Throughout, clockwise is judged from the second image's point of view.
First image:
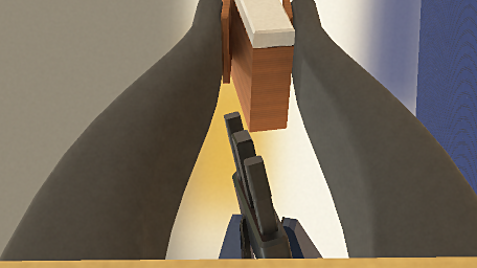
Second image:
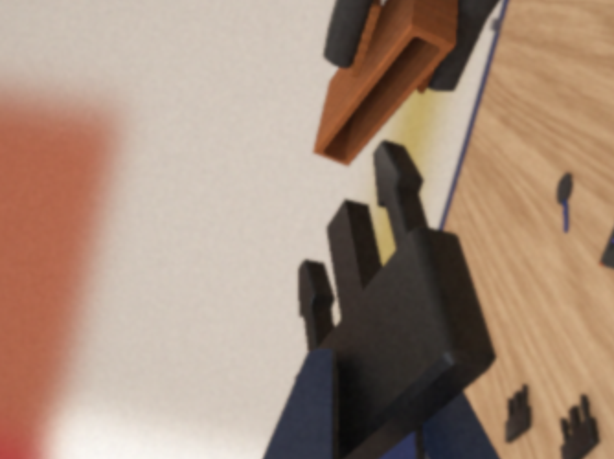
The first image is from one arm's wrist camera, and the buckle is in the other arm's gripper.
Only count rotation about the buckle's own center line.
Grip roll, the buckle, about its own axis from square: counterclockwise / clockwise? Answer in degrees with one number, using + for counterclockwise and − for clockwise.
-26

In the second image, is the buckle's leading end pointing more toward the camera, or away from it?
Away
